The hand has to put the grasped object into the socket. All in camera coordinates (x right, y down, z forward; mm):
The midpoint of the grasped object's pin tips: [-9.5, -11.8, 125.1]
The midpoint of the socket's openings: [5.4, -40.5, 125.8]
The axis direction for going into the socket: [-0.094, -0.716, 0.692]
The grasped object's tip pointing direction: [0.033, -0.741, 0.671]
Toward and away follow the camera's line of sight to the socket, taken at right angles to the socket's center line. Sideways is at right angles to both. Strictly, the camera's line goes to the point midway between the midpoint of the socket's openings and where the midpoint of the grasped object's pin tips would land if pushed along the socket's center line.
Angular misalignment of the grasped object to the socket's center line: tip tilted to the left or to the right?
Right
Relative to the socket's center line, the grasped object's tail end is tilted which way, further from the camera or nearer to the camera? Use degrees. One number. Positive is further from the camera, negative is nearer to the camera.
1.1
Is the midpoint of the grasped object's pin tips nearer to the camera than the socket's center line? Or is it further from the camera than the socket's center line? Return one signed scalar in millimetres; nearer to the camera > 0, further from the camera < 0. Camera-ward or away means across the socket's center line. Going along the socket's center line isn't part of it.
-17.4
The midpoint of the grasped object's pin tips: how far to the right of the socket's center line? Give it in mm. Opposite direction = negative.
-18.9
